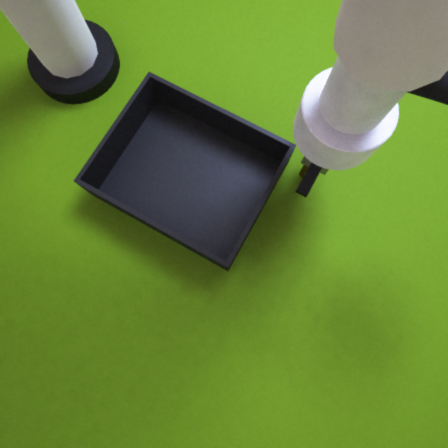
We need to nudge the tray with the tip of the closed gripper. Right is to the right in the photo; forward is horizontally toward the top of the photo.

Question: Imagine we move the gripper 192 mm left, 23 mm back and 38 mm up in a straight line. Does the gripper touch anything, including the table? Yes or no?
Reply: Yes
